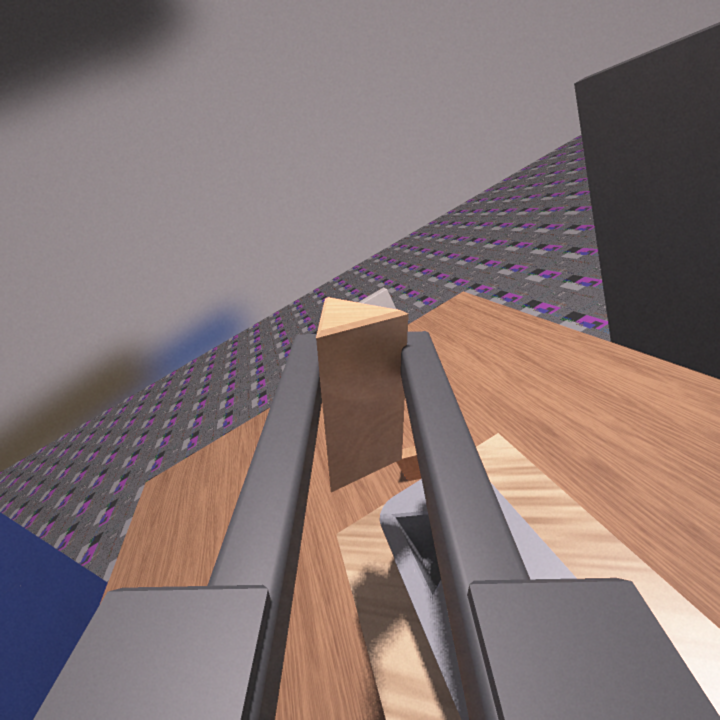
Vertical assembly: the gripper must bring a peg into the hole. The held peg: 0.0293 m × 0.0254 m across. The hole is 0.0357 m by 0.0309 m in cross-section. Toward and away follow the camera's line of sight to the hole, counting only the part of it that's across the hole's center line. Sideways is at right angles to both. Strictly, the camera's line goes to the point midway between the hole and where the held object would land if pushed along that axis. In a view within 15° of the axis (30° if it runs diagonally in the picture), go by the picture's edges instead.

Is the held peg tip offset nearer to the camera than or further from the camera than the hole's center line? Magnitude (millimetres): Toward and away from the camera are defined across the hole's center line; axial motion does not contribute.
13.9 mm further
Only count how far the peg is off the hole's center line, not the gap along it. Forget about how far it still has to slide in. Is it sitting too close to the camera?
No
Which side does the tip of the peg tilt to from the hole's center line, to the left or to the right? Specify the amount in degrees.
23° left
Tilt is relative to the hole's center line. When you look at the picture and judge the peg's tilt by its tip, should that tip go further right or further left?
The tip should go further right.
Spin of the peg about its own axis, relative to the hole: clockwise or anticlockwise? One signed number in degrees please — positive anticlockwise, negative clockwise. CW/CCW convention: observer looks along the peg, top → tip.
-17
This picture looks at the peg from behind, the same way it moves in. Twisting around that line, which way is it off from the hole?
Clockwise.
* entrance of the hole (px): (433, 536)
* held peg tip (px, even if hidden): (356, 462)
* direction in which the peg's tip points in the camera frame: [0.03, 0.87, 0.49]
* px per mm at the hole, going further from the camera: 2.4
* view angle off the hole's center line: 35°
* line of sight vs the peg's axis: 45°
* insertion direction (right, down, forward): [0.43, 0.78, 0.45]
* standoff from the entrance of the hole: 40.5 mm
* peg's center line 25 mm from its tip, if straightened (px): (324, 414)
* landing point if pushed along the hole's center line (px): (398, 524)
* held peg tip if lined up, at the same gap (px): (392, 470)
